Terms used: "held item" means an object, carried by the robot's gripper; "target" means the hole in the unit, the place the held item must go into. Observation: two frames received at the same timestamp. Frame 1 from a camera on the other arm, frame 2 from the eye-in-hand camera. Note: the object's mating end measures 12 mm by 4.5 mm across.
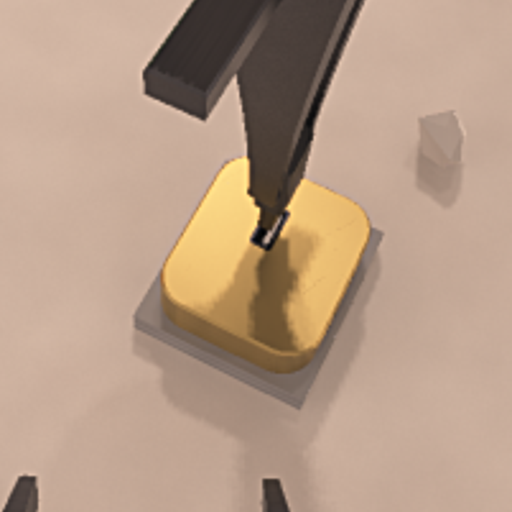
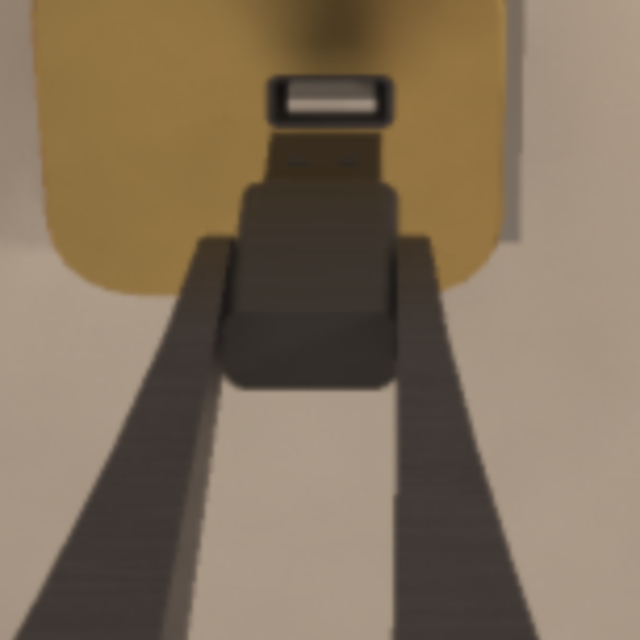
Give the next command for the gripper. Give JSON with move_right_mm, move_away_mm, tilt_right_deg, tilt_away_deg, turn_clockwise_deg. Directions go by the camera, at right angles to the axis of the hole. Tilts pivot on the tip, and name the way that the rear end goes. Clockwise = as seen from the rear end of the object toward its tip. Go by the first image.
{"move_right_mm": -0.1, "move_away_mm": 0.0, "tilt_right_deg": 0, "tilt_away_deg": 0, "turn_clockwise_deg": 0}

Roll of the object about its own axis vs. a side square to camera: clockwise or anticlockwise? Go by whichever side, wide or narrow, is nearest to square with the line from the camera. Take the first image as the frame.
Clockwise
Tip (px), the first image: [273, 211]
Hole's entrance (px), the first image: [269, 226]
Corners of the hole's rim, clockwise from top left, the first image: [271, 205], [287, 213], [268, 248], [251, 240]
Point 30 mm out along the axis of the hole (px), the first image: [282, 170]
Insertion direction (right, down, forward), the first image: [-0.04, 0.51, 0.86]
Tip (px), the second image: [326, 147]
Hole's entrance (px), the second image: [330, 101]
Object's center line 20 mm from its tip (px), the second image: [316, 265]
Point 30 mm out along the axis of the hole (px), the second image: [316, 272]
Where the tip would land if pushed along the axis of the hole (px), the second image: [330, 102]
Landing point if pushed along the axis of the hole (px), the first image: [270, 226]
